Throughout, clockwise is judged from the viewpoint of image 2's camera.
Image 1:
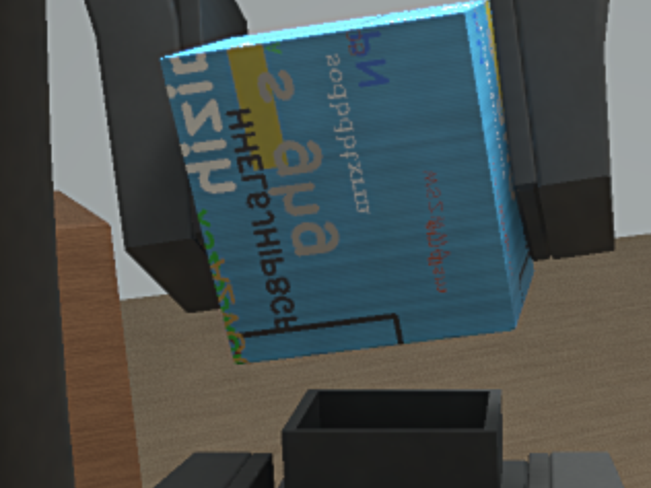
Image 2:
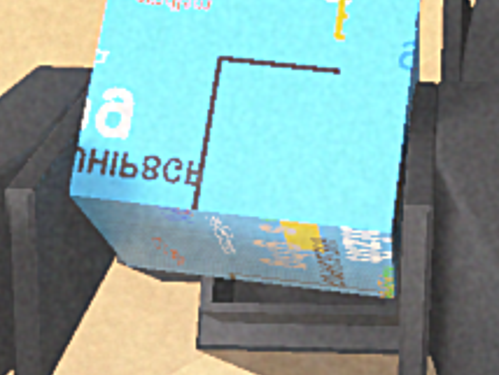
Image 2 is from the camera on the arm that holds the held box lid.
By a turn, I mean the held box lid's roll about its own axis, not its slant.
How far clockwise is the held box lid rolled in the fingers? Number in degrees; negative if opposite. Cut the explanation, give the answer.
4.4
